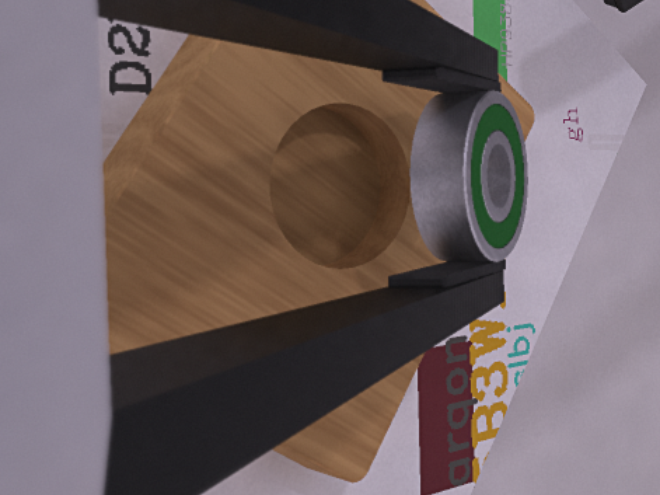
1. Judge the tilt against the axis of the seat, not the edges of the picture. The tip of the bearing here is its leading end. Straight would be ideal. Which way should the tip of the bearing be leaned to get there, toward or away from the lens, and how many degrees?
Away from the lens, 26°

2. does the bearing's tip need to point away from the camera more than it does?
yes

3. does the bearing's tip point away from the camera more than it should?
no

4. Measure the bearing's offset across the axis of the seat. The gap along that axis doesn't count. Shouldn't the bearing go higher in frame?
No

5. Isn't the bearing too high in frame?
Yes

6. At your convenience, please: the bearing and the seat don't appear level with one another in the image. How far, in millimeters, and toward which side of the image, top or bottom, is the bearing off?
Toward the top, 1.1 mm

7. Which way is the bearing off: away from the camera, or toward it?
away

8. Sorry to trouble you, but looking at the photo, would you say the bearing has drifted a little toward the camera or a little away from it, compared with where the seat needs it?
away

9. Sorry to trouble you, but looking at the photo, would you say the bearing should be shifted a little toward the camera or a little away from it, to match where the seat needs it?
toward
